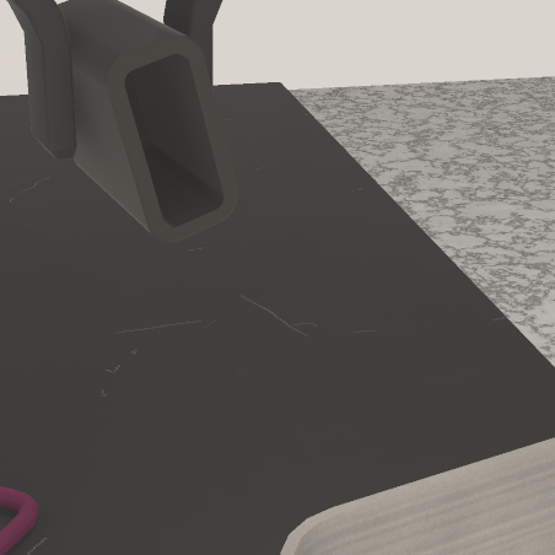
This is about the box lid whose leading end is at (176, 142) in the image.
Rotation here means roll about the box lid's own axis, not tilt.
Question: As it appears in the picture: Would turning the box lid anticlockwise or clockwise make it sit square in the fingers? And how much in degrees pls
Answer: Clockwise, 13.9 degrees

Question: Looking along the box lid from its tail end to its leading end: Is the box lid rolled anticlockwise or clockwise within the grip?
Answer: Clockwise

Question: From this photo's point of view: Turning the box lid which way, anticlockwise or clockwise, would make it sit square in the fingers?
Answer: Clockwise

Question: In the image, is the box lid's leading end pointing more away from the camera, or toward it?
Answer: Toward

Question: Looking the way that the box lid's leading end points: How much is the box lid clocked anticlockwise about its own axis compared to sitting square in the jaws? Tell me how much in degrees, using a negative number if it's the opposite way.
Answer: -13.9
